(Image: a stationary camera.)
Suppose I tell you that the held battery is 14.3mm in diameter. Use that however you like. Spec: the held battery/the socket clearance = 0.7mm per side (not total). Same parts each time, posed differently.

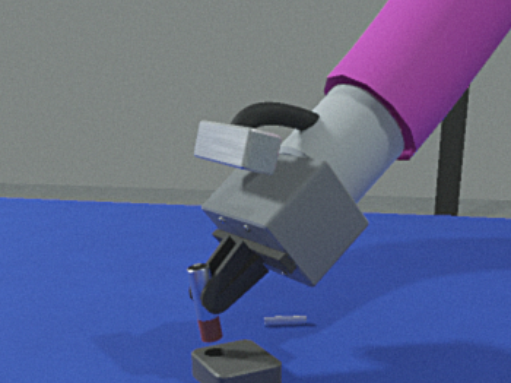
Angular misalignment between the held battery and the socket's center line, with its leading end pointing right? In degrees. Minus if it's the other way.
8
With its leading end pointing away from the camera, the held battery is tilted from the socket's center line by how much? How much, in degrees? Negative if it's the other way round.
3
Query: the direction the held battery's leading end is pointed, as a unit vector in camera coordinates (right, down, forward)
[0.15, 0.90, 0.41]

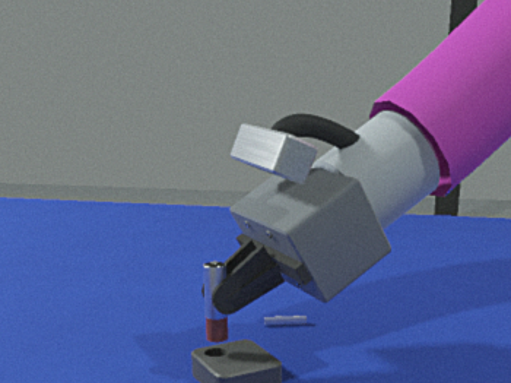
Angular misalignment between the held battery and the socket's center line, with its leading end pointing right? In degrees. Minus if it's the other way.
0
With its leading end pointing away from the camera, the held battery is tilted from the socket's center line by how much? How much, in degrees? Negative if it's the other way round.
0
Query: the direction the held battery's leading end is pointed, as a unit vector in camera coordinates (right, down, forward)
[0.01, 0.93, 0.36]

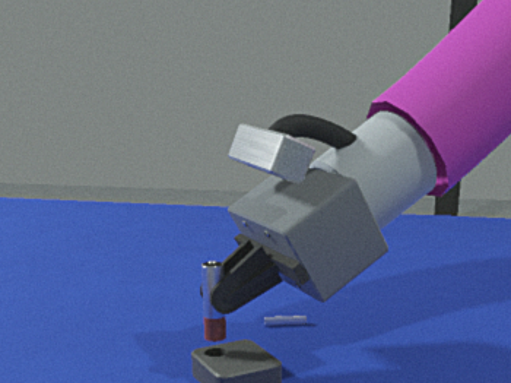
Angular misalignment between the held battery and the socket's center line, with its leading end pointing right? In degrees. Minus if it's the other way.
0
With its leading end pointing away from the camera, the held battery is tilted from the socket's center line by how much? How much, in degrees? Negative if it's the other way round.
0
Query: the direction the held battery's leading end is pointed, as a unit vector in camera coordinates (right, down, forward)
[0.01, 0.93, 0.36]

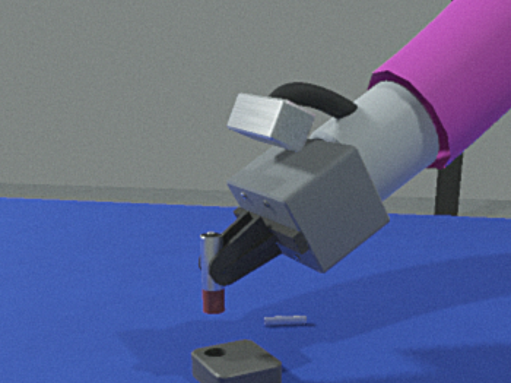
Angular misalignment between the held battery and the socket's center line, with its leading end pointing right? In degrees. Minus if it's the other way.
0
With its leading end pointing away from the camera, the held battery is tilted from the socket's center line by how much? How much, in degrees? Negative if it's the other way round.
0
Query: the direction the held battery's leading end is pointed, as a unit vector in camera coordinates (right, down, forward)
[0.01, 0.93, 0.36]

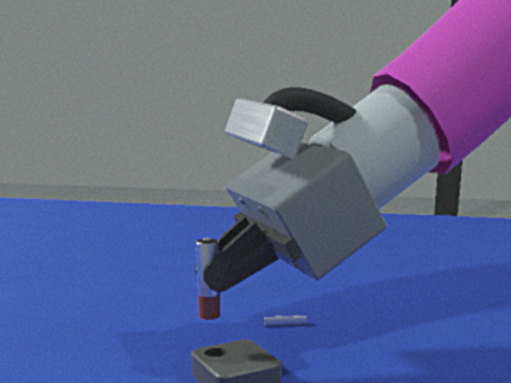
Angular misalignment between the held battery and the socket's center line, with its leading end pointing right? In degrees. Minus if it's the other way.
0
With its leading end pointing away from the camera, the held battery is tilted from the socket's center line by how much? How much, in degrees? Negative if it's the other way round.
1
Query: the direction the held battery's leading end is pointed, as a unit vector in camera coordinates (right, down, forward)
[0.00, 0.93, 0.38]

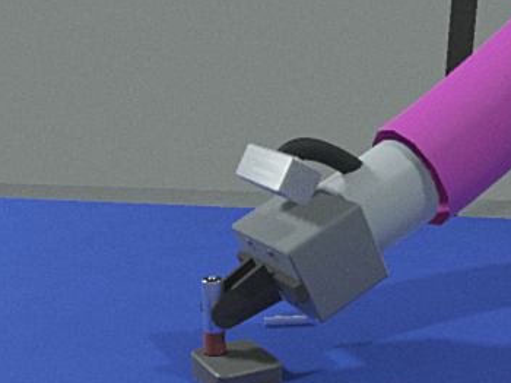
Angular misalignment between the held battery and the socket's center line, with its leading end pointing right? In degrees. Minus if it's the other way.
0
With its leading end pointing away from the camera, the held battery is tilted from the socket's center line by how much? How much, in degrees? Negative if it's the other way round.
0
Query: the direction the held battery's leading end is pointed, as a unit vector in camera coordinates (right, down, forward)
[0.01, 0.93, 0.36]

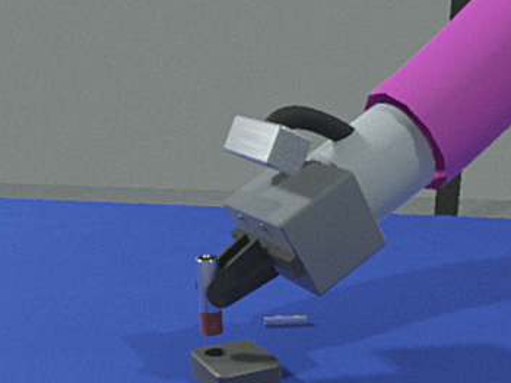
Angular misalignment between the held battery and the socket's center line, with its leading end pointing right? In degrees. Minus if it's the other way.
2
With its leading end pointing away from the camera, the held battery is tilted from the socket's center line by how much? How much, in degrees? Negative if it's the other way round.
1
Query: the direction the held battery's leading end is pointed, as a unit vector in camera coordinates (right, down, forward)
[0.04, 0.93, 0.37]

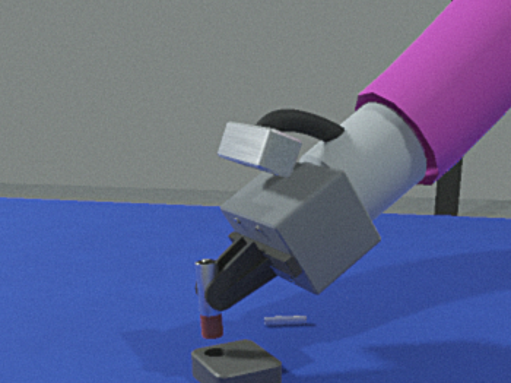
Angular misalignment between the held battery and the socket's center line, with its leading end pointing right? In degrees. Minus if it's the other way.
3
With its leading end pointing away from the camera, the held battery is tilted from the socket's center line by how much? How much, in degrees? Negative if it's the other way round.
-1
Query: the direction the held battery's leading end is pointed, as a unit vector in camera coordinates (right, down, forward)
[0.06, 0.94, 0.35]
